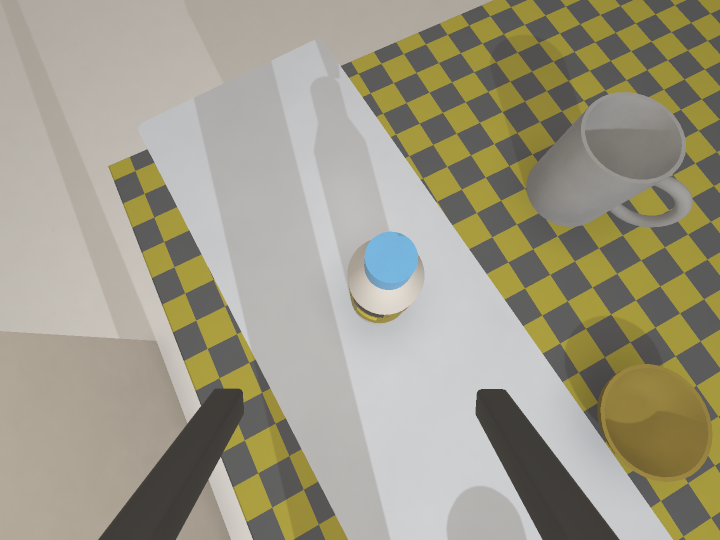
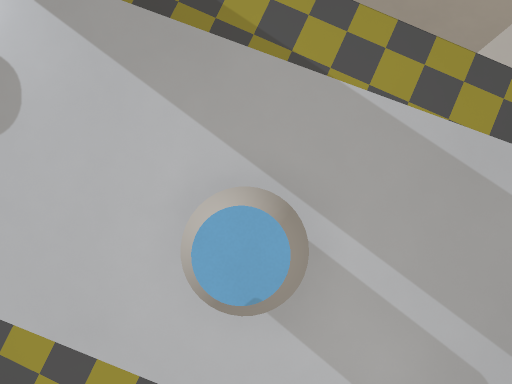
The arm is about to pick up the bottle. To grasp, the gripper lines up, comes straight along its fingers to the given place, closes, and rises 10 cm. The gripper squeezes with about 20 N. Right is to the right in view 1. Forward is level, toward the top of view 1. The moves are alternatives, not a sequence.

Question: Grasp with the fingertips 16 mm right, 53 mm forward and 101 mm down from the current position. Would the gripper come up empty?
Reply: No

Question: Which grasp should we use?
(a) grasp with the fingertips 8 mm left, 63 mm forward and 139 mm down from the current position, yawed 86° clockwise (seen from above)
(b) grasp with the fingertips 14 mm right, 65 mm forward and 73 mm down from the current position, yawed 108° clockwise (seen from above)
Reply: (b)

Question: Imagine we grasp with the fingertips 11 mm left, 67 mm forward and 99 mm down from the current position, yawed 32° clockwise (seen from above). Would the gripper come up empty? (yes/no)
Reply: yes
